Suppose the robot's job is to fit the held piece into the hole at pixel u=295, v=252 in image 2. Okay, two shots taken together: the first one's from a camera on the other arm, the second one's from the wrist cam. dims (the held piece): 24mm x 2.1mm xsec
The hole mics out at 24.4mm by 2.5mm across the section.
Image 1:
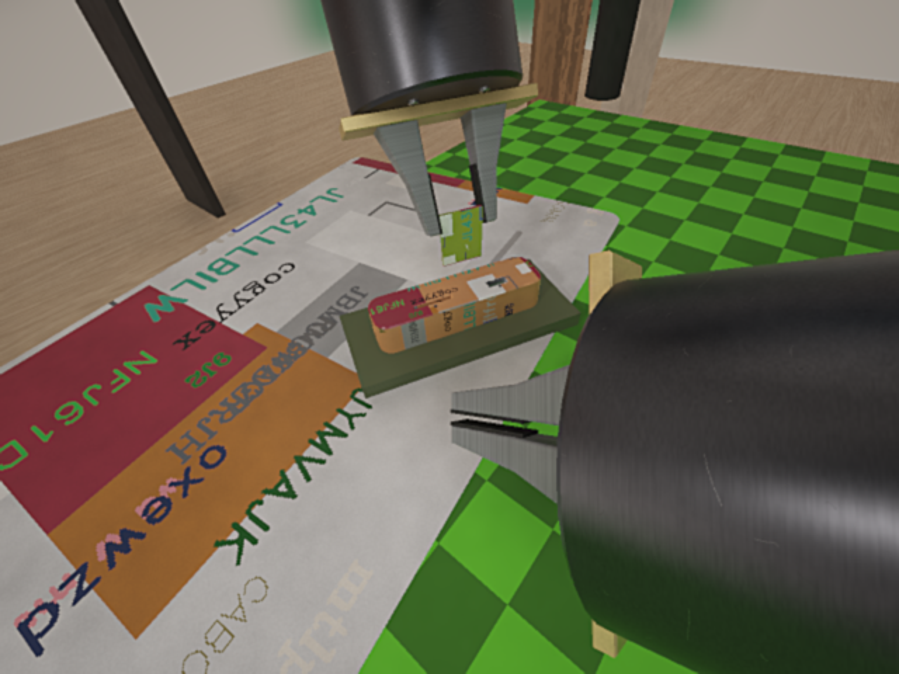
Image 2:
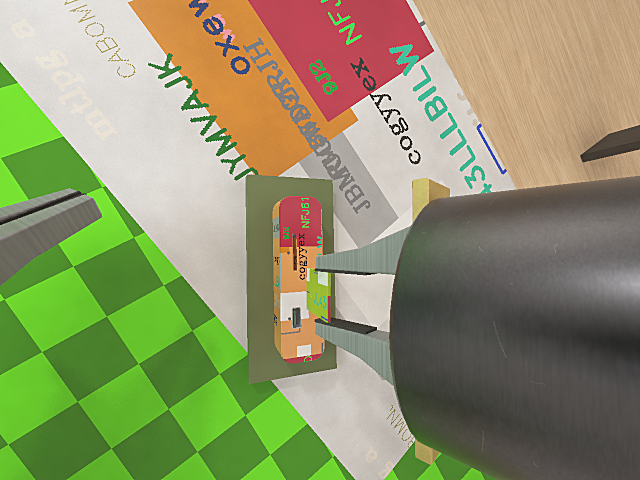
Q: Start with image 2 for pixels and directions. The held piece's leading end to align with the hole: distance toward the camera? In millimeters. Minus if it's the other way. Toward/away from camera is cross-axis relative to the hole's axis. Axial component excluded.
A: 6.3
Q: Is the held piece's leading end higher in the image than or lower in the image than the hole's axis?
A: Lower
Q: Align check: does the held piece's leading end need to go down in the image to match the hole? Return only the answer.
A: No
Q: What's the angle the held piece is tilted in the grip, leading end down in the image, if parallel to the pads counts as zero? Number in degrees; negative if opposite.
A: 0.0
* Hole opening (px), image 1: (432, 301)
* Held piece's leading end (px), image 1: (462, 260)
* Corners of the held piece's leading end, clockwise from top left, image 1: (442, 264), (480, 254), (482, 256), (443, 266)
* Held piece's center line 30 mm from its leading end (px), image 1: (460, 213)
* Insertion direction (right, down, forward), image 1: [0.05, 0.69, 0.72]
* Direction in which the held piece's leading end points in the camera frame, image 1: [0.05, 0.69, 0.72]
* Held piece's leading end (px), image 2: (308, 288)
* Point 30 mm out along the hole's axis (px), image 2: (309, 253)
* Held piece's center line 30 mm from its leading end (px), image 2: (327, 296)
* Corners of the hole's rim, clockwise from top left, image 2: (293, 234), (296, 234), (297, 270), (293, 270)
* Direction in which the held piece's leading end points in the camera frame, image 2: [-0.33, 0.04, 0.94]
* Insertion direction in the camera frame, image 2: [-0.33, 0.04, 0.94]
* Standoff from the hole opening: 23.7 mm
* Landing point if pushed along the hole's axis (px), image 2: (296, 283)
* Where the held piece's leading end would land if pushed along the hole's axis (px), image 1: (463, 291)
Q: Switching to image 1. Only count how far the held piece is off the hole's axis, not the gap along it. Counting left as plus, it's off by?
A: -19.2 mm
